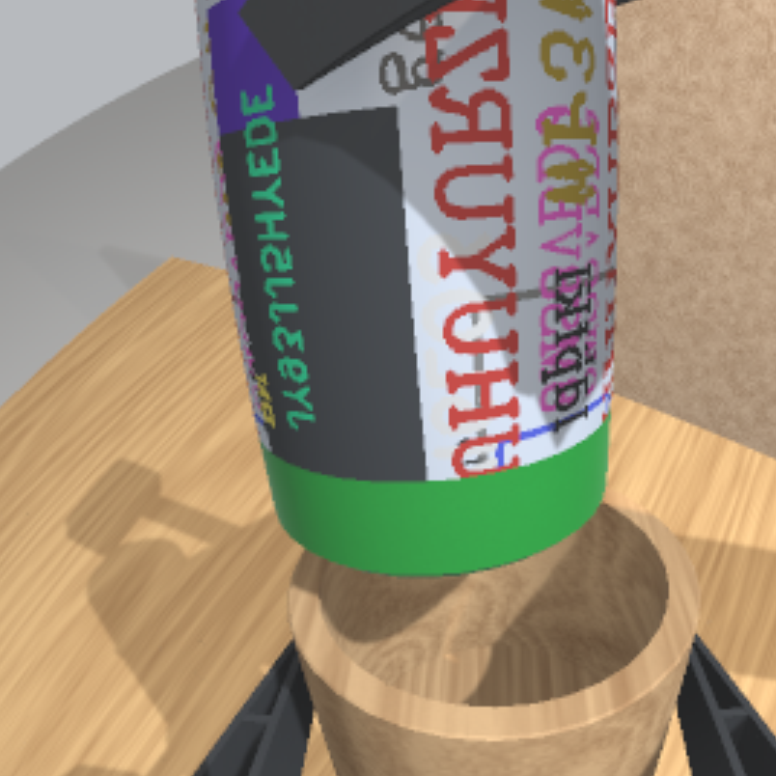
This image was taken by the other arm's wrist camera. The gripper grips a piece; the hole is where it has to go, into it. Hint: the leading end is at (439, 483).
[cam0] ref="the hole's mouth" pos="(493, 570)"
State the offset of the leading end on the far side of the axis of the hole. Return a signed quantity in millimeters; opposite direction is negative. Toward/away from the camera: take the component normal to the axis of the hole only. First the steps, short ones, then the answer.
Leading end at (439, 483), hole at (493, 570)
Gap along the axis ≈ 9.2 mm
Pushed straight in, it lands at (442, 528)
Its miss has a component of 44.1 px farther from the camera
Scale that way ≈ 3.57 px/mm
Offset = 44.1 / 3.57 = 12.4 mm
=> 12.4

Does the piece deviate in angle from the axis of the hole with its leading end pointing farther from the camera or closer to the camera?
closer

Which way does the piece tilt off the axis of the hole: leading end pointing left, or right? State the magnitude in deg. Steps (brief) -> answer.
Leading end at (439, 483)
50 mm back along its center line: (416, 179)
If it were straight, that would be at (422, 180)
The difference has a component of 6.0 px left
At about 7.16 px/mm, that's 6.0 / 7.16 = 0.8 mm
Its rear end leans asin(0.8 / 50) = 1° that way, so its leading end points right
=> 1° right
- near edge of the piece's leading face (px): (438, 577)
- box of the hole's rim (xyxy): [319, 479, 668, 705]
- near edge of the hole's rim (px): (505, 706)
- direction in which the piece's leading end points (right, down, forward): [0.04, 0.83, 0.56]
